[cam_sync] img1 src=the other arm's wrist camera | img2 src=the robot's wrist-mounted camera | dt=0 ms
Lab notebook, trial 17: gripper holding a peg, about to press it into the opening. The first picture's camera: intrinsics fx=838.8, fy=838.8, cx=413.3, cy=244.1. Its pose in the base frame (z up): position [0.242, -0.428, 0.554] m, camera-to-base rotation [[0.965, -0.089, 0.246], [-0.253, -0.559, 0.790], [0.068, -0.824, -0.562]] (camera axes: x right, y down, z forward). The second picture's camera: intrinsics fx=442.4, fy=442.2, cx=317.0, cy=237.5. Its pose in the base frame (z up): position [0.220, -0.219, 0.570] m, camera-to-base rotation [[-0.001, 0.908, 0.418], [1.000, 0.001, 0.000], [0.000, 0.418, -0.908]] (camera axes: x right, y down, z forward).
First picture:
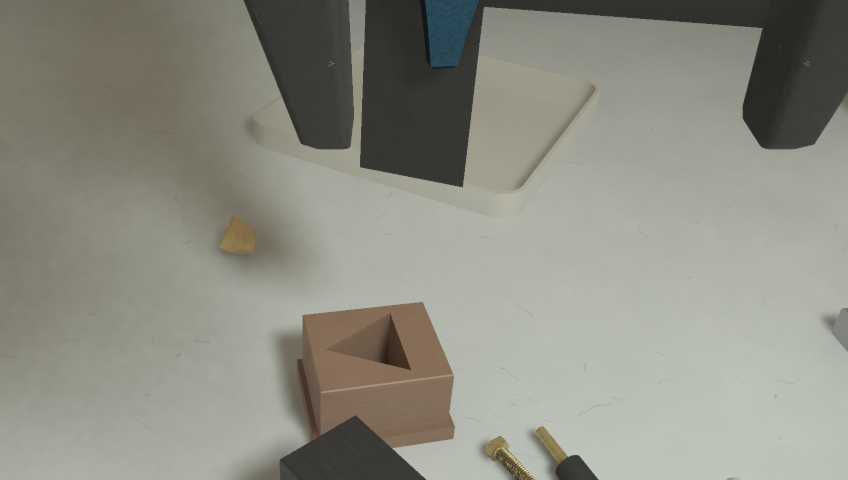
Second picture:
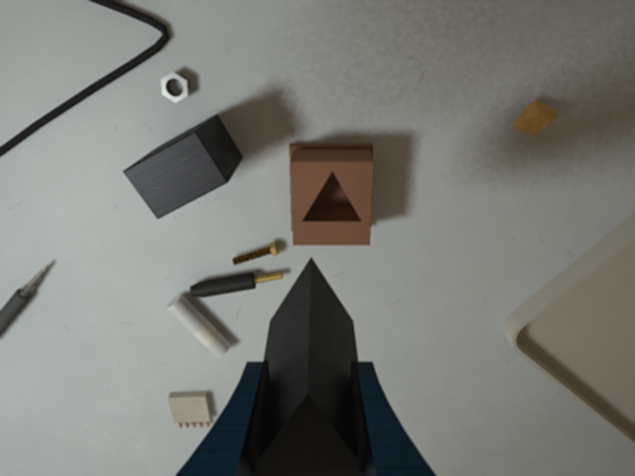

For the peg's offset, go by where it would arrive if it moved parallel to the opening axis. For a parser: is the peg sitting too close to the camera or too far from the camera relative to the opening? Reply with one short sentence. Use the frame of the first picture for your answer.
It is too close to the camera.
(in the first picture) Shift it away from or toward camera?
Away
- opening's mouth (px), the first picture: [375, 343]
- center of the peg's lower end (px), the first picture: [418, 163]
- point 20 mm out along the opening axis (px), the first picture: [378, 298]
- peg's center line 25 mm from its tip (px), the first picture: [425, 83]
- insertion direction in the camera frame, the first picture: [-0.07, 0.82, 0.56]
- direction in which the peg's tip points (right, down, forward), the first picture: [-0.07, 0.82, 0.56]
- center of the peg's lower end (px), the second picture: [311, 300]
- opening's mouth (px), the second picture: [331, 205]
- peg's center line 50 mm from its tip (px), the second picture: [309, 408]
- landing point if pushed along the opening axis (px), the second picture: [313, 219]
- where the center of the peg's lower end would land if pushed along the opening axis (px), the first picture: [403, 358]
